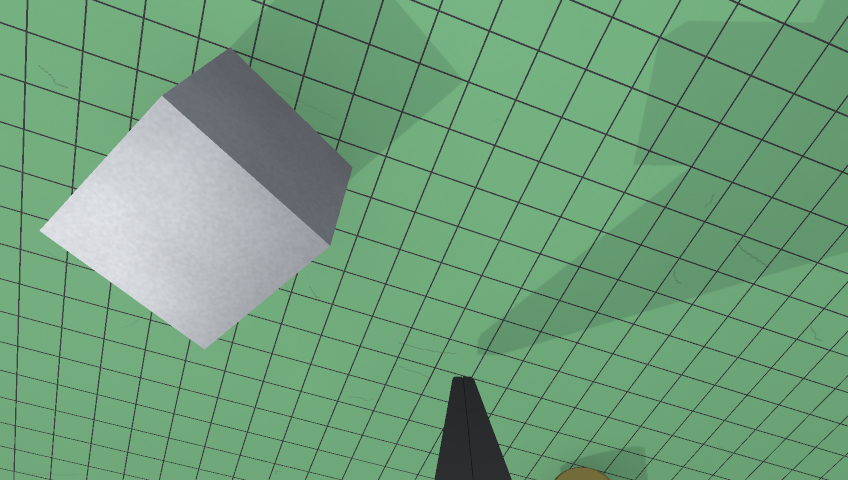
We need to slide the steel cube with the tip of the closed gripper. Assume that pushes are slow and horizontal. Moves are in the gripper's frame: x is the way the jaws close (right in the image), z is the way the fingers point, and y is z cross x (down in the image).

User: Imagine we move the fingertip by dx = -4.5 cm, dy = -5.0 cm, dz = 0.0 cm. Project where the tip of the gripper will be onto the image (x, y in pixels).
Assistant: (244, 191)

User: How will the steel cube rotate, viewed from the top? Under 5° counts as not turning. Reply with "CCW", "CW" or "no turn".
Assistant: no turn

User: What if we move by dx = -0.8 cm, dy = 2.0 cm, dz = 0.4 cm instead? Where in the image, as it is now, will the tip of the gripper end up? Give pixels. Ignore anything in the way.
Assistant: (426, 429)
